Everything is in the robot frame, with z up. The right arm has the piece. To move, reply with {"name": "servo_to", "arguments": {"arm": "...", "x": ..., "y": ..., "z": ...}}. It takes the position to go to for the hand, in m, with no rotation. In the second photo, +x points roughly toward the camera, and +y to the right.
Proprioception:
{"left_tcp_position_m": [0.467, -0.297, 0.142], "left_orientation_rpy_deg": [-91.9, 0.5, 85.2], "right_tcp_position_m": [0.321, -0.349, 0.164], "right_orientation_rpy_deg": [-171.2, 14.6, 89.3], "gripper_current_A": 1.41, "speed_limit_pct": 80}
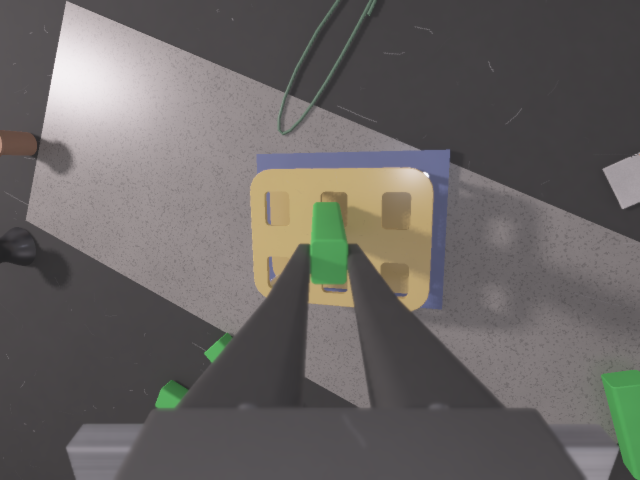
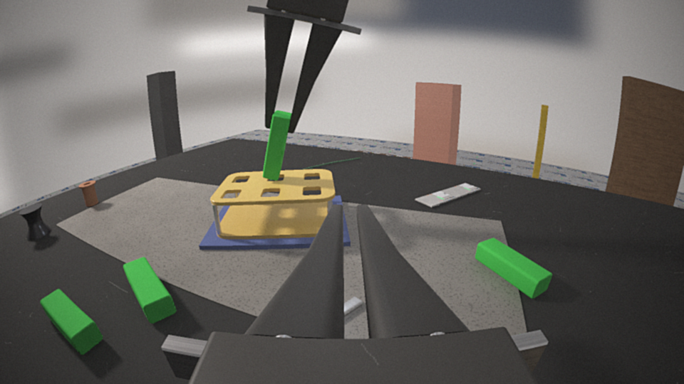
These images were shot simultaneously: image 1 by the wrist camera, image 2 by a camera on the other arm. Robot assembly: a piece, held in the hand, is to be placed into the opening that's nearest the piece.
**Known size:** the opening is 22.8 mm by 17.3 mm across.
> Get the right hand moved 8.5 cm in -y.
{"name": "servo_to", "arguments": {"arm": "right", "x": 0.321, "y": -0.434, "z": 0.164}}
